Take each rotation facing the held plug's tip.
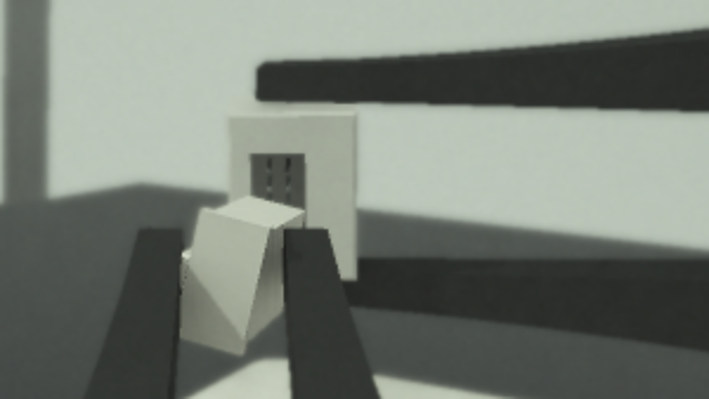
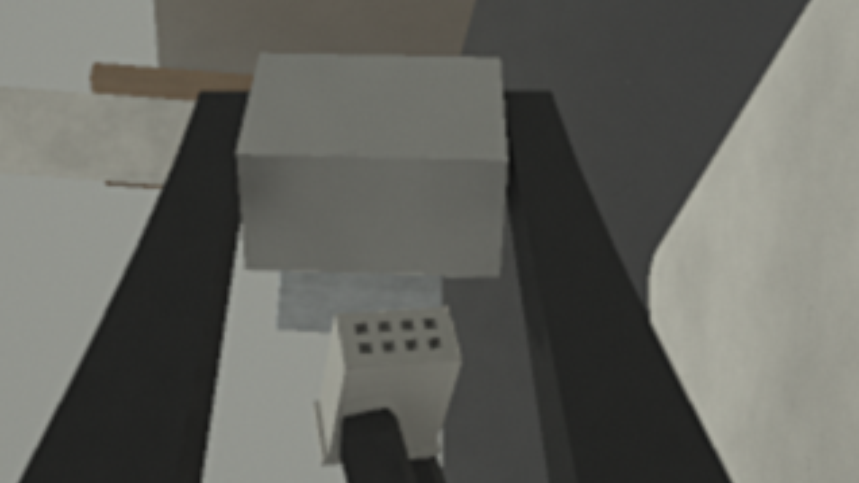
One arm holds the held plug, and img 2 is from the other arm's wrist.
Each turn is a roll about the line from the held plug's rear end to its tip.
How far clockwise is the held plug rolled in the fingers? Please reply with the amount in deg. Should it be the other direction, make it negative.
-13
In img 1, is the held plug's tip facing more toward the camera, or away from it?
away
